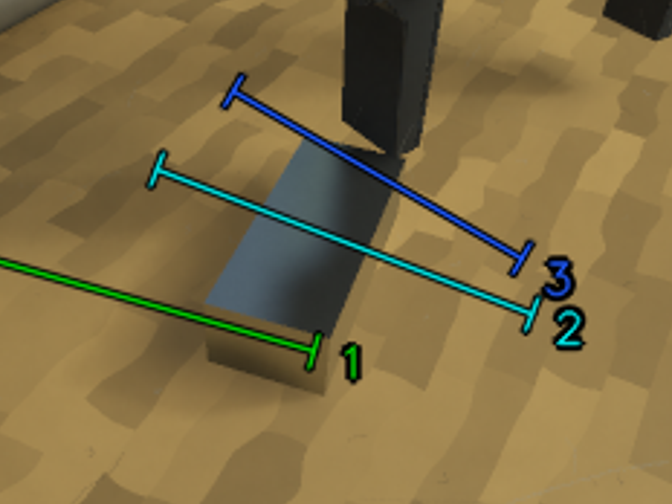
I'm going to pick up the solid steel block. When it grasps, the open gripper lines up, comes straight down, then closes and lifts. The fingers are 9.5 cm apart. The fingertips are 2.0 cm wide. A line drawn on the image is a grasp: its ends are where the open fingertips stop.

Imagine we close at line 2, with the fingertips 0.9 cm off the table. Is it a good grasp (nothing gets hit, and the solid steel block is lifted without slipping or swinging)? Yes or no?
Yes
